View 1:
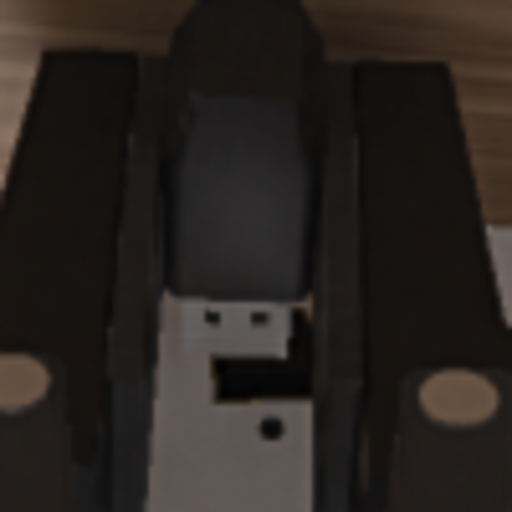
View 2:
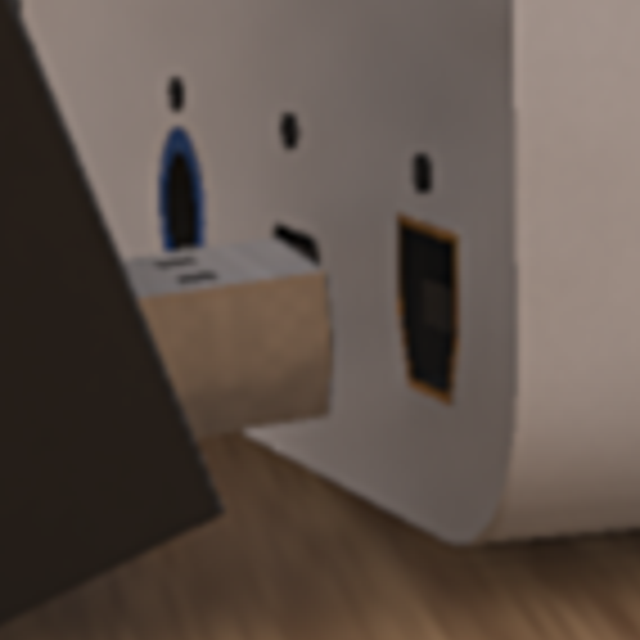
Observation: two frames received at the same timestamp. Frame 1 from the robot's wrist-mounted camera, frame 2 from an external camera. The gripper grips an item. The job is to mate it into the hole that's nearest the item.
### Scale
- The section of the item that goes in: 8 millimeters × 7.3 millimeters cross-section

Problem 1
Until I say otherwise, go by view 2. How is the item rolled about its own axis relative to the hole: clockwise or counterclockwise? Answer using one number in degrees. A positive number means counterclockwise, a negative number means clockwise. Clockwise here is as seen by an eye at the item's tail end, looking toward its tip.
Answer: -4.2
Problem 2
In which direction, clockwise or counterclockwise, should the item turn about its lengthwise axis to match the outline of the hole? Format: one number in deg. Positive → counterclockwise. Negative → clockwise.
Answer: 4.2
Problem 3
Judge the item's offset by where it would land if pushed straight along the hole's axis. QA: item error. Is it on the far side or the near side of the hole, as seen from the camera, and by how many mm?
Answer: Near side, 2.6 mm
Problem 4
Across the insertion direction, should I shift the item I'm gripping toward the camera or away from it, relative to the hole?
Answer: I should shift it away from the camera.
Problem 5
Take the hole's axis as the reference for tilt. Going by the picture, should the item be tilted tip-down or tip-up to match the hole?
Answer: tip-down
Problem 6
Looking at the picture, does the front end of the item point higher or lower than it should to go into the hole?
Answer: higher
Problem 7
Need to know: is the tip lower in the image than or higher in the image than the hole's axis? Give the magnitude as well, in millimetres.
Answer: Lower, 0.5 mm
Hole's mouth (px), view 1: (267, 355)
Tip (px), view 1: (235, 316)
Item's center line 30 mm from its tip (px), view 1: (246, 82)
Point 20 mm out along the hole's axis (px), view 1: (275, 234)
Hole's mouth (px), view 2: (428, 309)
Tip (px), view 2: (309, 328)
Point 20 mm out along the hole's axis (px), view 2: (19, 338)
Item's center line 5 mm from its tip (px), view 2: (206, 343)
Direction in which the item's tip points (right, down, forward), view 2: [0.90, -0.13, 0.41]
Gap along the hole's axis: 6.8 mm
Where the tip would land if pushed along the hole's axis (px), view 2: (446, 318)
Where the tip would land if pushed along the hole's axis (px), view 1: (234, 355)
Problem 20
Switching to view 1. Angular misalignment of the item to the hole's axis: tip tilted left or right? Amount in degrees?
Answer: Left, 0.2°
